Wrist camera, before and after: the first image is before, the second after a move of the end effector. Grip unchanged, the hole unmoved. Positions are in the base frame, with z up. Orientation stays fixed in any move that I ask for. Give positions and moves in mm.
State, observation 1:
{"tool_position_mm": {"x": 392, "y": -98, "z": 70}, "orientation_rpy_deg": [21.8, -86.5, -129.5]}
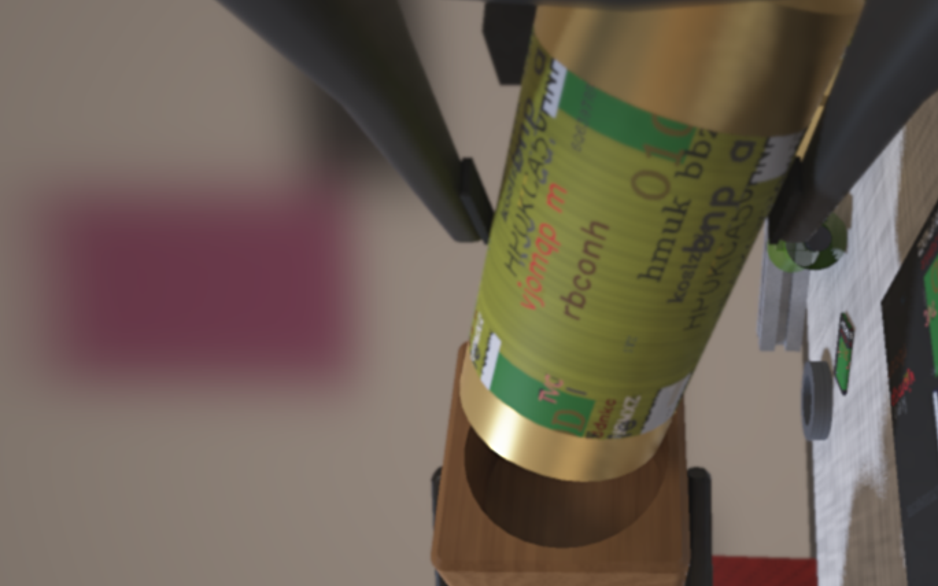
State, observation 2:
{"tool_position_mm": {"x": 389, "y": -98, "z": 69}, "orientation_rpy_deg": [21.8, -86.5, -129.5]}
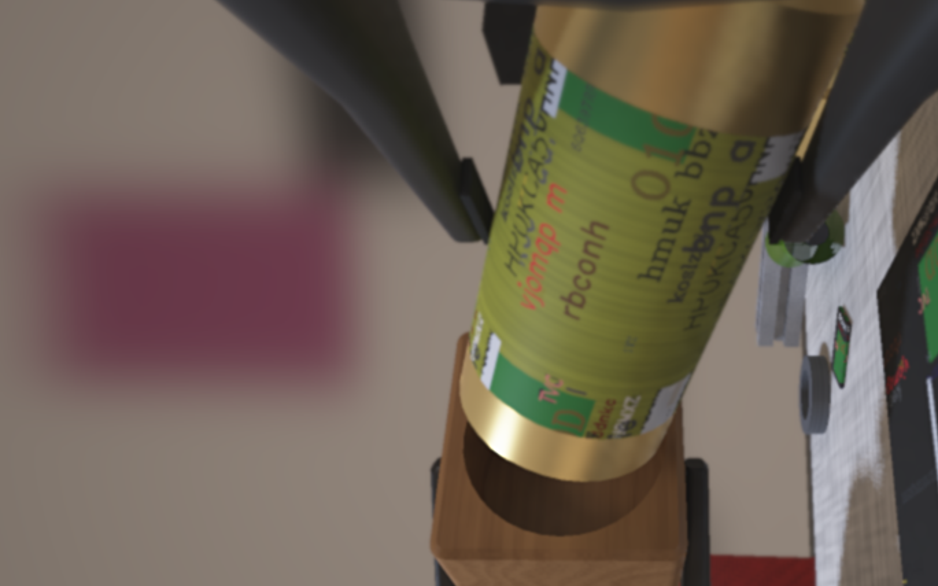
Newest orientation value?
[21.8, -86.5, -129.5]

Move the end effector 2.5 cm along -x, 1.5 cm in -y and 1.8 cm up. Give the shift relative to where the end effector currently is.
{"x": -25, "y": -15, "z": 18}

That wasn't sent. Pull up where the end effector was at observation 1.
{"x": 392, "y": -98, "z": 70}
